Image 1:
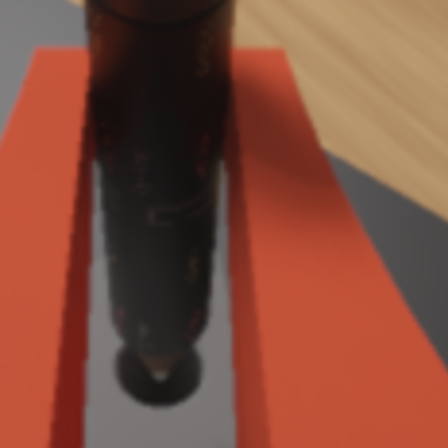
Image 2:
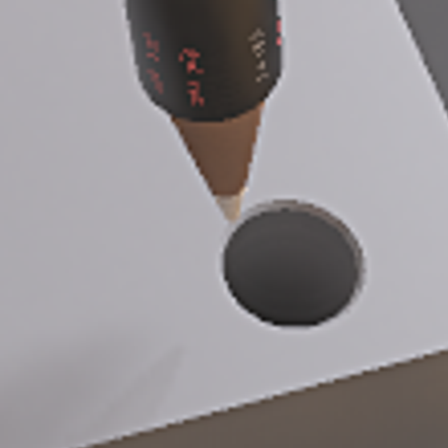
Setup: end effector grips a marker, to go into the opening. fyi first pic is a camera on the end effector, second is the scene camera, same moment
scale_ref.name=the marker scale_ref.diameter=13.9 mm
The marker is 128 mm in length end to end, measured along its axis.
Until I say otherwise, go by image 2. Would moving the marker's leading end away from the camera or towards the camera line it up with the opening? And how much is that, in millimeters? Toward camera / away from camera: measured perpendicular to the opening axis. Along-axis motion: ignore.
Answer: 3 mm away
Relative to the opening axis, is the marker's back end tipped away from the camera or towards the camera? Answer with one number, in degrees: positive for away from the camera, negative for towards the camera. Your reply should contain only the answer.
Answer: -4
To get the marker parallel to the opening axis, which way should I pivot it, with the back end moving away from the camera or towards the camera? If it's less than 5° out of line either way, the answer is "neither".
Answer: neither
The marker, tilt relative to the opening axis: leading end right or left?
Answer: Right
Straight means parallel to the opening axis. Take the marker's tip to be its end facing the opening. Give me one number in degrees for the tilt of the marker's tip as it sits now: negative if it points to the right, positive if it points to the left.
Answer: -11°
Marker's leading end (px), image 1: (160, 375)
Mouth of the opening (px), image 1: (160, 367)
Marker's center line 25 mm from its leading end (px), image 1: (160, 320)
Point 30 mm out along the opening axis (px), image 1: (164, 268)
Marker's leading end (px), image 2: (232, 216)
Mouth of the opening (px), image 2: (291, 264)
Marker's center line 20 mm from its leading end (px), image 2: (217, 112)
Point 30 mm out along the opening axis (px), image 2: (333, 109)
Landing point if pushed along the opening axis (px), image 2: (219, 269)
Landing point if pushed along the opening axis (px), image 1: (158, 408)
